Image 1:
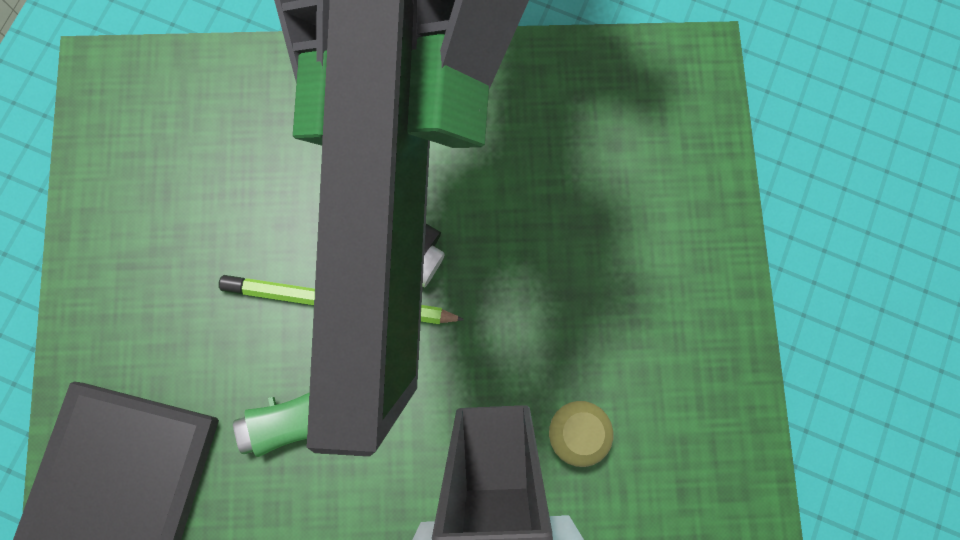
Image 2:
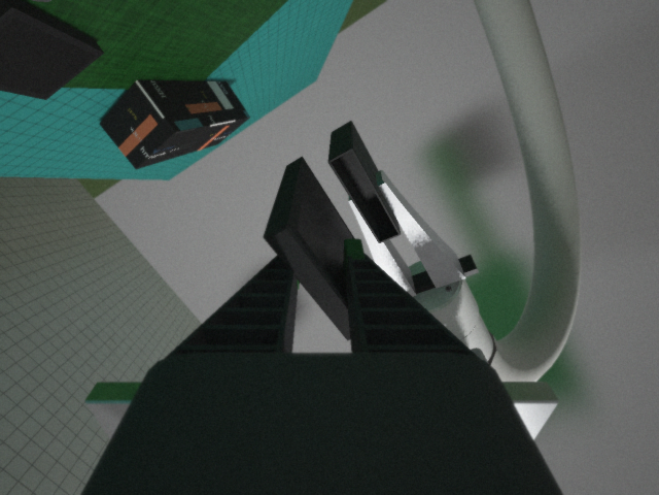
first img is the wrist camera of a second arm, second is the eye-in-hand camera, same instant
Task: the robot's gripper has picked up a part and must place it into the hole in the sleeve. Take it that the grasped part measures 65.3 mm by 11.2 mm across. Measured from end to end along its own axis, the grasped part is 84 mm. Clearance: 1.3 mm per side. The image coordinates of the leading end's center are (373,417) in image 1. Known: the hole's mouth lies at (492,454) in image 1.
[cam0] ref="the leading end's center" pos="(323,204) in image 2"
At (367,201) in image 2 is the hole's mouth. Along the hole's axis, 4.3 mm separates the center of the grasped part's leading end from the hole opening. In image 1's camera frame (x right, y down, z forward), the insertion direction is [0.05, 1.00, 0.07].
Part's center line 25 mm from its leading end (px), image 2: (322,223)
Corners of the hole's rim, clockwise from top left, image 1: (462,409), (523,406), (541,529), (442,533)

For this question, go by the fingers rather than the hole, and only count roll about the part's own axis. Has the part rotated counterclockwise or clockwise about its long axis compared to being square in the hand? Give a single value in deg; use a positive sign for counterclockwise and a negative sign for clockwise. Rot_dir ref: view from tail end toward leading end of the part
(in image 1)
31

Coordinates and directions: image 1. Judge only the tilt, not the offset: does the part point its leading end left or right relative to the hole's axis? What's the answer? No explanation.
Left
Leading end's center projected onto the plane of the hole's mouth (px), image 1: (374,438)
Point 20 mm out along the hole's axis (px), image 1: (487,347)
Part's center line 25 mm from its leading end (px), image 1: (379,294)
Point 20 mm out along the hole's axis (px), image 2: (368,218)
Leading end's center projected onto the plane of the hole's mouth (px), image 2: (323,200)

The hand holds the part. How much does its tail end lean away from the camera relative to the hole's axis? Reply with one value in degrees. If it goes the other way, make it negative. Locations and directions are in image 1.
4

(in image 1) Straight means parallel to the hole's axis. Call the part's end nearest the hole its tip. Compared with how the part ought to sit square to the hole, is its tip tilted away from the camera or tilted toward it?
Toward it

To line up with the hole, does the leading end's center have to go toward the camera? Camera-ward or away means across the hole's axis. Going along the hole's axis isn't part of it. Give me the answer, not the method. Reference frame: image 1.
Yes

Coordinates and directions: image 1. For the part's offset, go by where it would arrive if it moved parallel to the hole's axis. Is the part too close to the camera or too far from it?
Too far

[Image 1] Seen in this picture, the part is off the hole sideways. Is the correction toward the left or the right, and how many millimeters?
Toward the right, 22.5 mm

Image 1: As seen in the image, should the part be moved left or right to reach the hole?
Right

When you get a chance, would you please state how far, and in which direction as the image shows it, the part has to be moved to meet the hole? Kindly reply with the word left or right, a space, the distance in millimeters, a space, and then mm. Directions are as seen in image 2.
right 27.7 mm

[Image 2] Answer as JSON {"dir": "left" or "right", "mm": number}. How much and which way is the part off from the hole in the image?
{"dir": "left", "mm": 27.7}

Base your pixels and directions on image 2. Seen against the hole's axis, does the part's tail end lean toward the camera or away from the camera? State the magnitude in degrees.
7° toward

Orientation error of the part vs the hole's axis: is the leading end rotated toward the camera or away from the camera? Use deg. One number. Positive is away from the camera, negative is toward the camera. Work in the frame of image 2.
7
